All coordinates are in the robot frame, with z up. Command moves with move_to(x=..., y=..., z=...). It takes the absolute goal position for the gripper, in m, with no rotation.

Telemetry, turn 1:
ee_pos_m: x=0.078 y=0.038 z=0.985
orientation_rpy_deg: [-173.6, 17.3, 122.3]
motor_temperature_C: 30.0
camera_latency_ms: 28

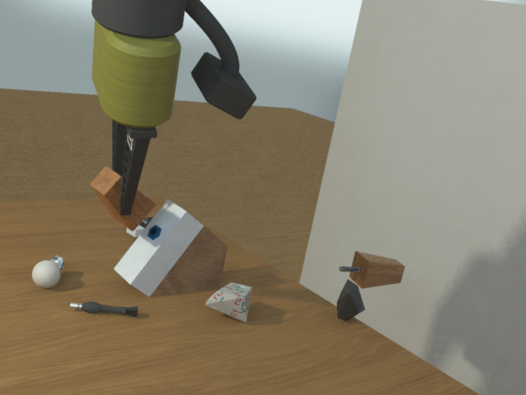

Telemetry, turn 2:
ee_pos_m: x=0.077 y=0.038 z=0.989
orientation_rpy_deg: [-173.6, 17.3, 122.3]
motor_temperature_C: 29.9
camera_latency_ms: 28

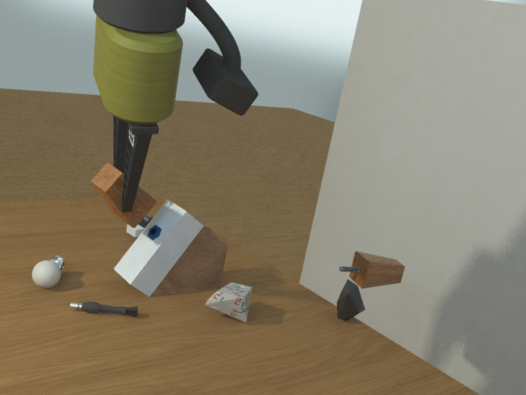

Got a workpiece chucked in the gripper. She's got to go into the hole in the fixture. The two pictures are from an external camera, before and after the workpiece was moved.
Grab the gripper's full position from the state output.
x=0.077 y=0.038 z=0.989
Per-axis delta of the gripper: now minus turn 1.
x=-0.001 y=0.000 z=0.004
